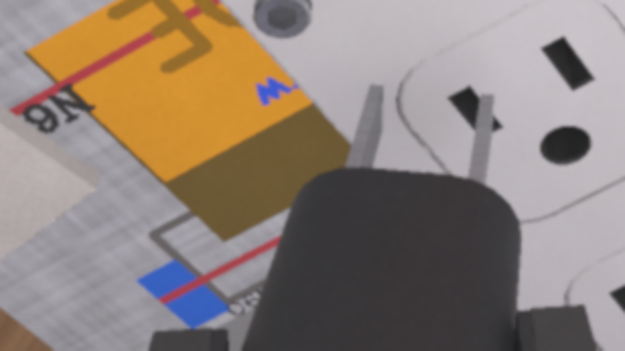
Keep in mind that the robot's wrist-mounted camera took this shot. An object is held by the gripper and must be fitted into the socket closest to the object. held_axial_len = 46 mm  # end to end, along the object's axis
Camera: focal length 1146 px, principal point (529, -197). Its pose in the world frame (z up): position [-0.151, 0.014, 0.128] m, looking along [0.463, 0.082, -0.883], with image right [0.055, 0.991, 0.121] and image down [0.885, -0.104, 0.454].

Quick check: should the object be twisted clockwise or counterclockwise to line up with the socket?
counterclockwise

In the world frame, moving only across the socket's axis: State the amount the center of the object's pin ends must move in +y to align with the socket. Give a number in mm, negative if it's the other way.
13.6

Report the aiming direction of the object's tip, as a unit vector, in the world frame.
[0.08, 0.18, -0.98]

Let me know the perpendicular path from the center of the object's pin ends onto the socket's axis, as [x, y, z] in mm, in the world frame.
[0.4, 13.6, 0.0]

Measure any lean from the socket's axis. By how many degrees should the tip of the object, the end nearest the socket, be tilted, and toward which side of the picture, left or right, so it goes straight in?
10.0° to the left

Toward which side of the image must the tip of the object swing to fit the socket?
Left

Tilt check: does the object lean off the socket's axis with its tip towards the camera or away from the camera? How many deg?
4.8 degrees away

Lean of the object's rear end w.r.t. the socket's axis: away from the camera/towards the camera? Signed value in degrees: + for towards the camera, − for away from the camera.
4.8

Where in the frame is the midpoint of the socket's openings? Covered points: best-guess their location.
(542, 115)

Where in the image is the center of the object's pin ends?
(430, 145)

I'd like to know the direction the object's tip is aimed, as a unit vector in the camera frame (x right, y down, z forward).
[0.06, -0.39, 0.92]

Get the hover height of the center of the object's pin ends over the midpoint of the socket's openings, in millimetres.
2.9

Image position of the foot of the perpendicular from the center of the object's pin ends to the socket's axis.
(545, 132)

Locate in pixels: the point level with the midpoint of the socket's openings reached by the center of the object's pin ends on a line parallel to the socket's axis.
(429, 127)
